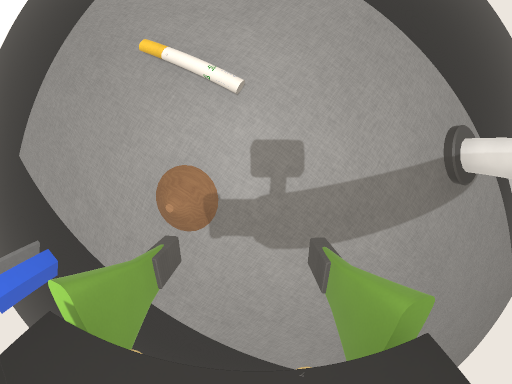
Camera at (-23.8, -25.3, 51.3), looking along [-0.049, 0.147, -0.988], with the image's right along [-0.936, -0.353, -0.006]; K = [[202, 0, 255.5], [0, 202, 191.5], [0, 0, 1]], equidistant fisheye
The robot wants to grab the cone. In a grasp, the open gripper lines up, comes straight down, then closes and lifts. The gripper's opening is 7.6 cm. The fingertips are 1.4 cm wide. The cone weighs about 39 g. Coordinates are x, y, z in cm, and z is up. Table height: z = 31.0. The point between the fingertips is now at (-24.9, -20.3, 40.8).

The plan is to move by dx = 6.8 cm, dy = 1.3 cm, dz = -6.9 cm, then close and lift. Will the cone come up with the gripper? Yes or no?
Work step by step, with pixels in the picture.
Open fingertips: (142, 204) and (215, 205)
Their height above the table: 2.8 cm
Way in: clear.
The fingers overlap it by 1.3 cm from their tips.
They meet a corner or a slope.
That's too steep for friction to hold.
Answer: No
